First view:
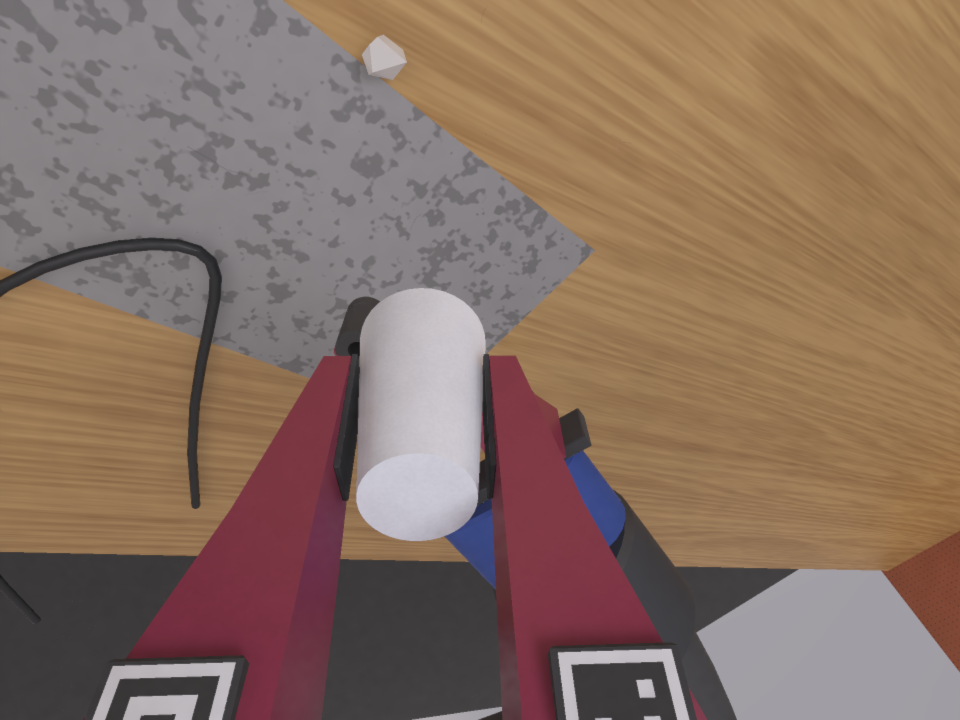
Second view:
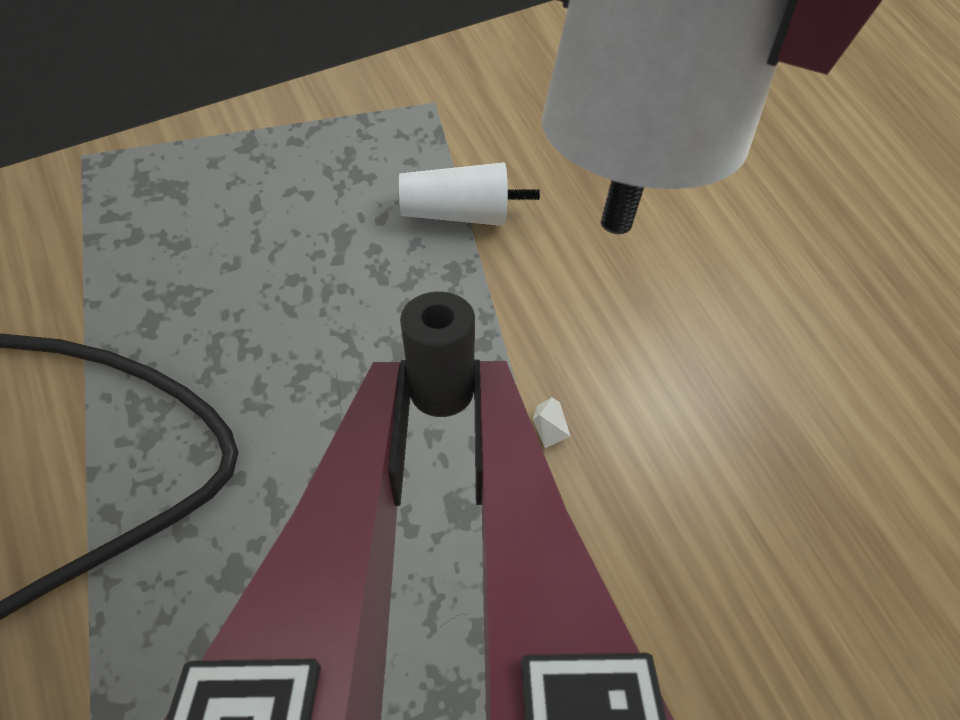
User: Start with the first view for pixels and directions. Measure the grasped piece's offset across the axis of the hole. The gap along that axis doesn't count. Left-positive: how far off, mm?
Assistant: -18 mm
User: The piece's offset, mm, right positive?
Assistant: 18 mm
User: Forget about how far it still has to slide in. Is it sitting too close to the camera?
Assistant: Yes
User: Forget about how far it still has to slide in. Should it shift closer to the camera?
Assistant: No
